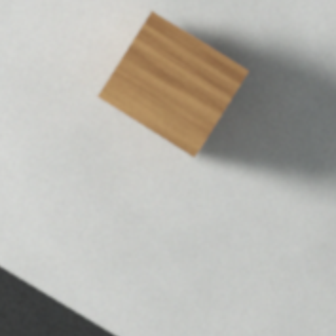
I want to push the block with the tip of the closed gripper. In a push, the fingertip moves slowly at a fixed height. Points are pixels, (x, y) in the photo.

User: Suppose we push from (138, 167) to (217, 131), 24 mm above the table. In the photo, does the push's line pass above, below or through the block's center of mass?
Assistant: Below it

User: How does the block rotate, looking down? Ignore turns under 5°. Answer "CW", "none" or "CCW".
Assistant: CCW
